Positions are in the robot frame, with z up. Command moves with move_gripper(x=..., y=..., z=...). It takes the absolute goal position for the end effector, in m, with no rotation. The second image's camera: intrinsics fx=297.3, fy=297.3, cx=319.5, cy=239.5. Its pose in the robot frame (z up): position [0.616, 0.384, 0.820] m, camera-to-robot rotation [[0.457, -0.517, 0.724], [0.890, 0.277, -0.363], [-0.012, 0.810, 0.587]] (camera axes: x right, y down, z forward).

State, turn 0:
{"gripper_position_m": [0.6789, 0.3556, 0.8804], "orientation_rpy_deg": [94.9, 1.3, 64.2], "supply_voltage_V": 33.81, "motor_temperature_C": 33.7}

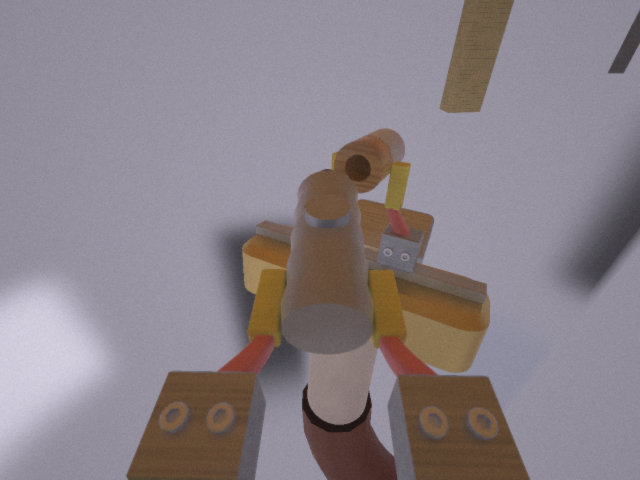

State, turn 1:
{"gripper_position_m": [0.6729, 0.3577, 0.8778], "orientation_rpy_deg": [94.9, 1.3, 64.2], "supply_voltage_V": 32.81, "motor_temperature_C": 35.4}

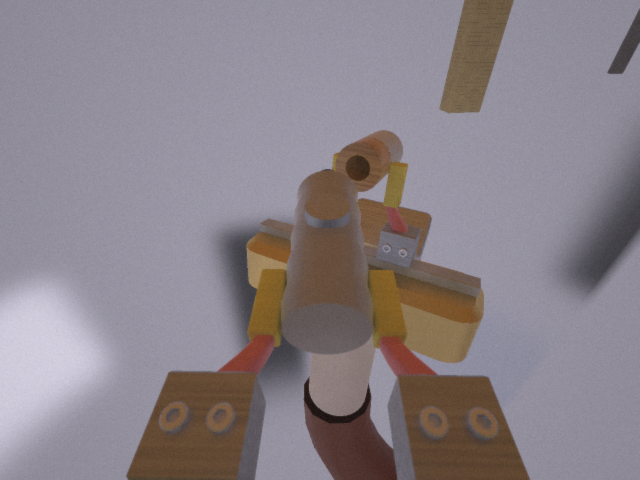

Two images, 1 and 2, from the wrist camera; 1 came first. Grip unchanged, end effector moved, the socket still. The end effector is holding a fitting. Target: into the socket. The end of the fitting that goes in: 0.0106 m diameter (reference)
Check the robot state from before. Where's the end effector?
[0.6729, 0.3577, 0.8778]
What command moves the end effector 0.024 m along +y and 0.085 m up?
move_gripper(x=0.6729, y=0.3817, z=0.9628)
